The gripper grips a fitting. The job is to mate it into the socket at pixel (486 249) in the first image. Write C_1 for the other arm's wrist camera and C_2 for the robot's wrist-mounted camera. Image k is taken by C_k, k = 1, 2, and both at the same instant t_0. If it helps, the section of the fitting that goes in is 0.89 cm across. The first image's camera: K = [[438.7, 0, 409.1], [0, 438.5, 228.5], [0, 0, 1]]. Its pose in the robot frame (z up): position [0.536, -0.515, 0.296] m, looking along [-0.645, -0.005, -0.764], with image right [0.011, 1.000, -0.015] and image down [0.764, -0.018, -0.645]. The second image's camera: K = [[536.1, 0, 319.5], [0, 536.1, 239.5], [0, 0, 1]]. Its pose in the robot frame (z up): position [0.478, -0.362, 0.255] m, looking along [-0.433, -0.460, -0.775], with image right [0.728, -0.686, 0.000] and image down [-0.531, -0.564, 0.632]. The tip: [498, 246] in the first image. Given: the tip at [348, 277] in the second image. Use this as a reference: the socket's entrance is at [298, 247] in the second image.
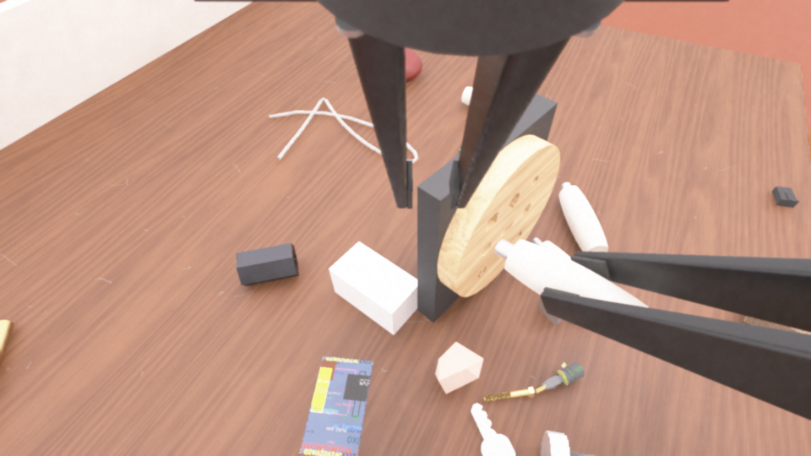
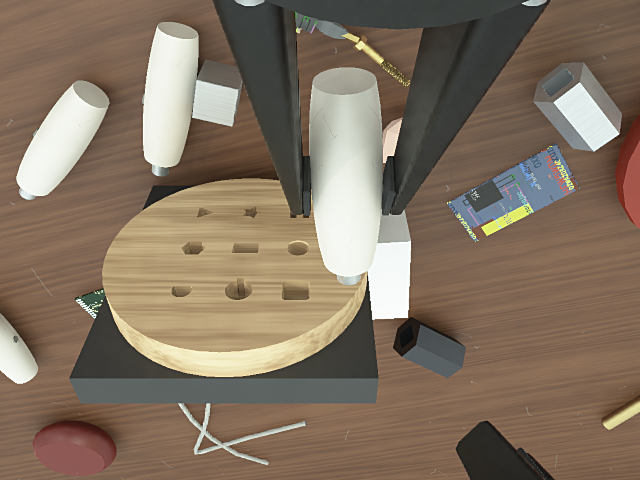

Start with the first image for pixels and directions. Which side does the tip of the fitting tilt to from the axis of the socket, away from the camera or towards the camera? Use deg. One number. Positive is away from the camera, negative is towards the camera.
0
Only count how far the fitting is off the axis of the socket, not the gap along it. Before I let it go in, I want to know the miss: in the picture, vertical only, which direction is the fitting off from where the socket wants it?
Up
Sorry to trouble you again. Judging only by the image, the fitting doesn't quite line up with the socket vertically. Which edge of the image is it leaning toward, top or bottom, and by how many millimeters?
Top, 5.3 mm
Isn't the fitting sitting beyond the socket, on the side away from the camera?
No
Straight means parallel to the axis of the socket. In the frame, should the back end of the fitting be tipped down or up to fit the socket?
down
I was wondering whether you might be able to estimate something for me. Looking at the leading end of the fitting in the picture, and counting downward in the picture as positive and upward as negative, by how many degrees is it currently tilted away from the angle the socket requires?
+3°
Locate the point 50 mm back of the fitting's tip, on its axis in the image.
[587, 295]
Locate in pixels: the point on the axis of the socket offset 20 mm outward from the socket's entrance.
[512, 266]
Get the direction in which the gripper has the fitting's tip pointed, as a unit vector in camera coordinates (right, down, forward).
[-0.77, -0.46, 0.44]
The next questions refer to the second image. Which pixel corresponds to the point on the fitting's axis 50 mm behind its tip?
[346, 162]
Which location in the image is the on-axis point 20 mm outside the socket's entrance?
[296, 211]
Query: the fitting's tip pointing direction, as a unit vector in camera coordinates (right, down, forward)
[0.05, 0.76, 0.65]
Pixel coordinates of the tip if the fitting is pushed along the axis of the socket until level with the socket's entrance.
[347, 309]
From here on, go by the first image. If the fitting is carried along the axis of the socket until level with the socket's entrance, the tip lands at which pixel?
[472, 229]
